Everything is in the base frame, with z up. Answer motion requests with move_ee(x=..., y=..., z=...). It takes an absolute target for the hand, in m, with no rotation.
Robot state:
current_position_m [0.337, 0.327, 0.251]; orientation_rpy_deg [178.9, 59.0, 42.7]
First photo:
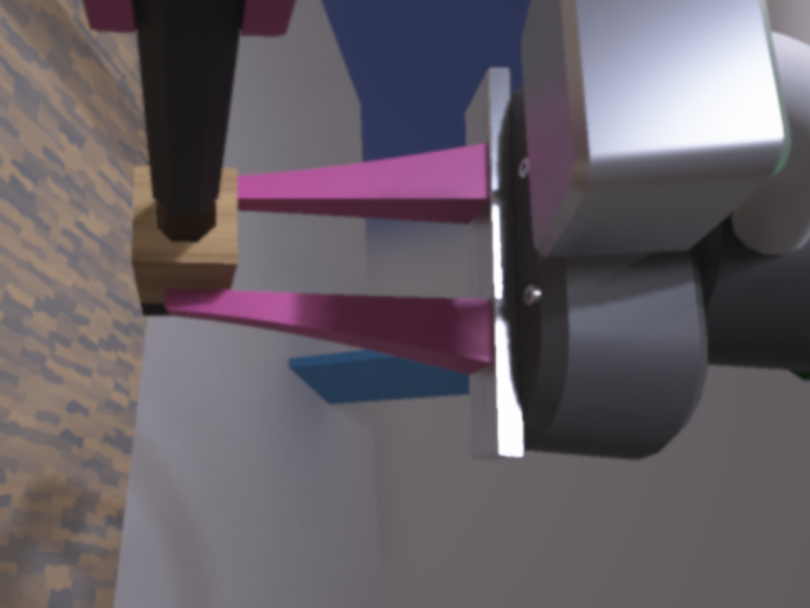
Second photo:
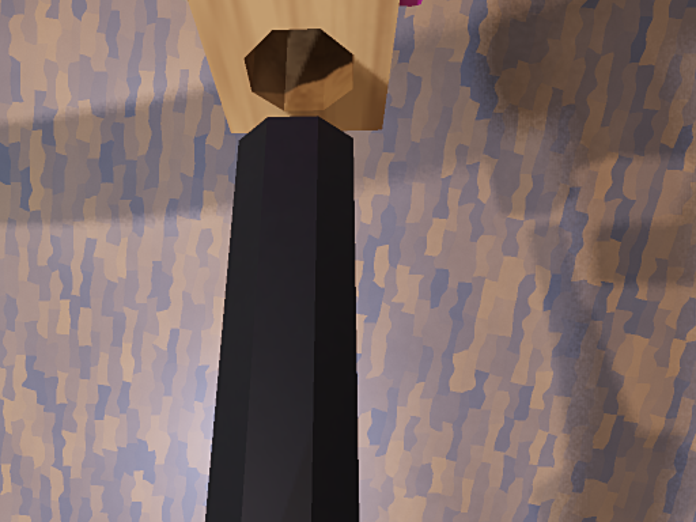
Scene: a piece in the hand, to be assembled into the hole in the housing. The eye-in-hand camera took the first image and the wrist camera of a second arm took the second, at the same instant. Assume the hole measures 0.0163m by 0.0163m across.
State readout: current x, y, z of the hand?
[0.337, 0.327, 0.251]
